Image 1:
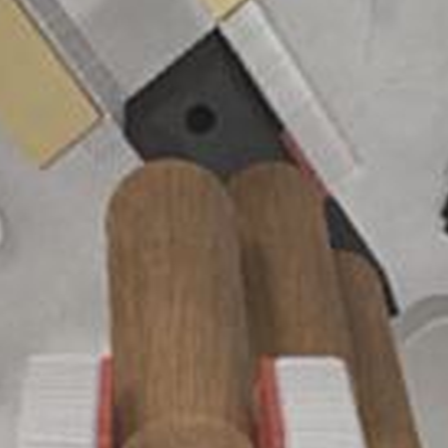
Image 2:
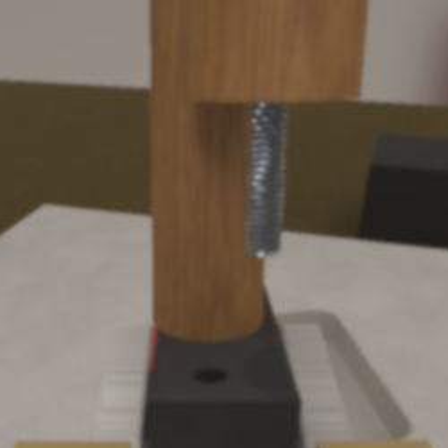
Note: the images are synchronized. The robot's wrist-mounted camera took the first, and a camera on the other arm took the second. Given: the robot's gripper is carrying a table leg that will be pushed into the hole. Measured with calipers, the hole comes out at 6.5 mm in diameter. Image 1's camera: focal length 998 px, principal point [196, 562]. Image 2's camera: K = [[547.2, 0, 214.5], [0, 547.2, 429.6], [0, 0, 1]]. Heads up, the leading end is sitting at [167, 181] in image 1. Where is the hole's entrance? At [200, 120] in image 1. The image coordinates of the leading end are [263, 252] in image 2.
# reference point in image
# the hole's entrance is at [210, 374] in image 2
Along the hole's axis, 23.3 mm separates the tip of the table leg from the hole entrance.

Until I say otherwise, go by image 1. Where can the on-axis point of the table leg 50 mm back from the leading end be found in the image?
[175, 293]
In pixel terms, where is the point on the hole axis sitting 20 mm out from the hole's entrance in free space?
[203, 155]
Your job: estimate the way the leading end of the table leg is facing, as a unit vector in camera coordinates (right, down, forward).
[-0.05, -0.68, 0.74]
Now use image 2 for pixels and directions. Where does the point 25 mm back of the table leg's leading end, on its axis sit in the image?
[270, 71]
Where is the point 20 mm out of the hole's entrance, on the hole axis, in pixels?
[211, 269]
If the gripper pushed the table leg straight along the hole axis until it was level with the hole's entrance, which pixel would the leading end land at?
[255, 377]
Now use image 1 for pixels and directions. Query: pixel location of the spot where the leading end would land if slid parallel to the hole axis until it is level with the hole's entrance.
[166, 139]
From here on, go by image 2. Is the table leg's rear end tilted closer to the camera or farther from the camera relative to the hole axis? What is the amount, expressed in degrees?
0°
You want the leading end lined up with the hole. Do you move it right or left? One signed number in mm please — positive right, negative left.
-9
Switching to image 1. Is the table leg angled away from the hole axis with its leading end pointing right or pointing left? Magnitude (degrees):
left, 1°
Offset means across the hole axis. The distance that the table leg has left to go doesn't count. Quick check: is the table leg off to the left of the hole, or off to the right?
It's off to the left.
